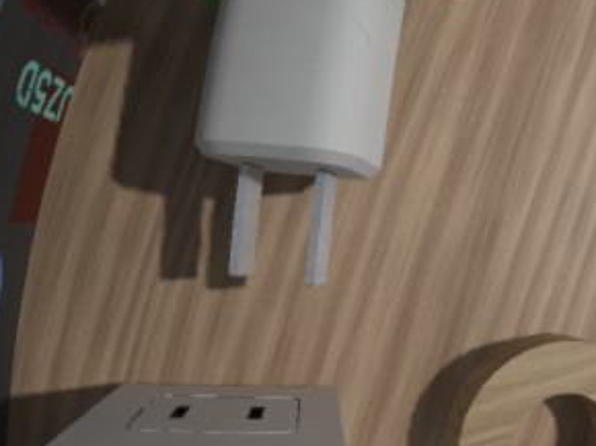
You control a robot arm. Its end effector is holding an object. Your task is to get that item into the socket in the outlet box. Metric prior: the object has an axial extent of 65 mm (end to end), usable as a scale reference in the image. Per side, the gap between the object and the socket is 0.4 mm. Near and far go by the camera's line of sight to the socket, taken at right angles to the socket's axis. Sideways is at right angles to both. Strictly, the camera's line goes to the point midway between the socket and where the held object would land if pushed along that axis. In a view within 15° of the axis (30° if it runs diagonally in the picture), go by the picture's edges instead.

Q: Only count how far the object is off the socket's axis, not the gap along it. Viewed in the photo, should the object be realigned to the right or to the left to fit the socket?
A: Left

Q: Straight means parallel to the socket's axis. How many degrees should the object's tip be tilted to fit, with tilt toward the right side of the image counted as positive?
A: 5°

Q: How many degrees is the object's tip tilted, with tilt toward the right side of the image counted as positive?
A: -5°
